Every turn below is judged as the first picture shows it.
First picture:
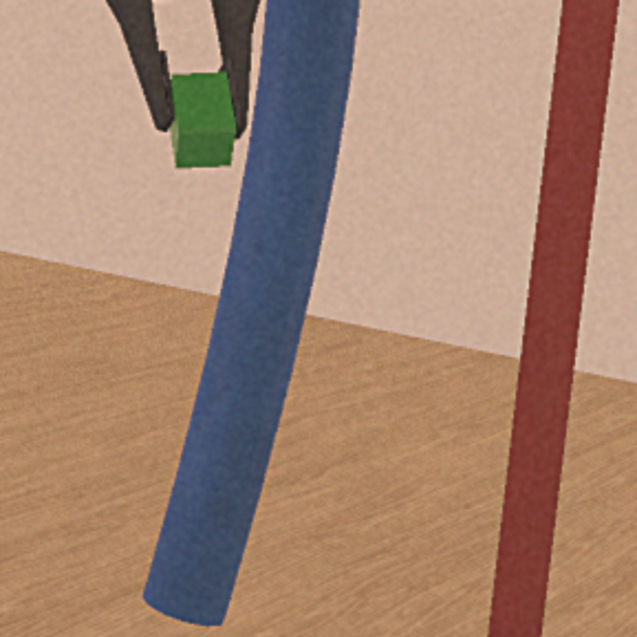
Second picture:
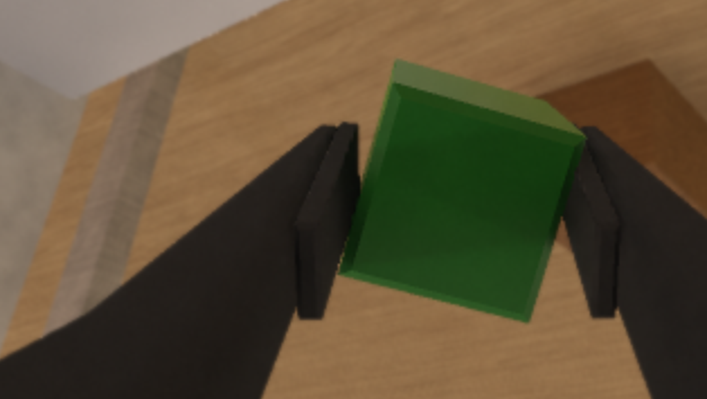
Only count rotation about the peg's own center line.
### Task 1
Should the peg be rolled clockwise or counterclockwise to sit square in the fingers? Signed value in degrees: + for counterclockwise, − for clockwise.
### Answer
-15.9
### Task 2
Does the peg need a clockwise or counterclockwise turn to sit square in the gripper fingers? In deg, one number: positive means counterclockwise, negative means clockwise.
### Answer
-15.9
